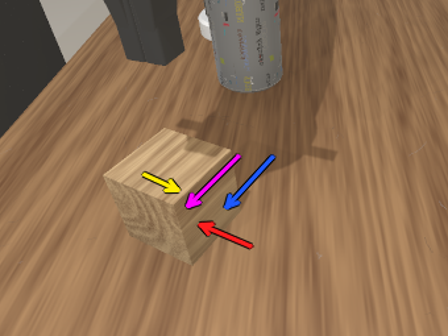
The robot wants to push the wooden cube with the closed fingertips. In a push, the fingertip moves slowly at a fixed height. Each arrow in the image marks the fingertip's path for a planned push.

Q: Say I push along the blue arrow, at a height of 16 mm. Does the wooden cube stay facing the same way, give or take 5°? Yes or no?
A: No
